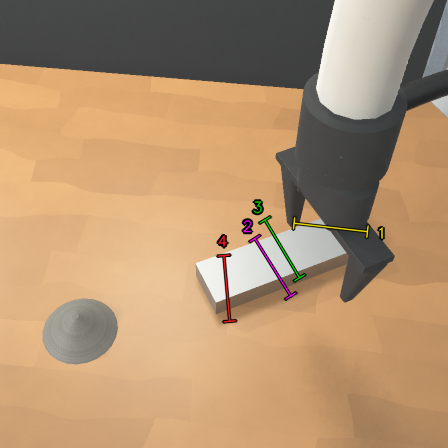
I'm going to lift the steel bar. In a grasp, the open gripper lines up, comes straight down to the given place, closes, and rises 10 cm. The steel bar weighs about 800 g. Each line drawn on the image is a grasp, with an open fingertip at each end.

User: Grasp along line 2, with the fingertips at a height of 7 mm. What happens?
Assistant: It's held firmly, and lifts cleanly.
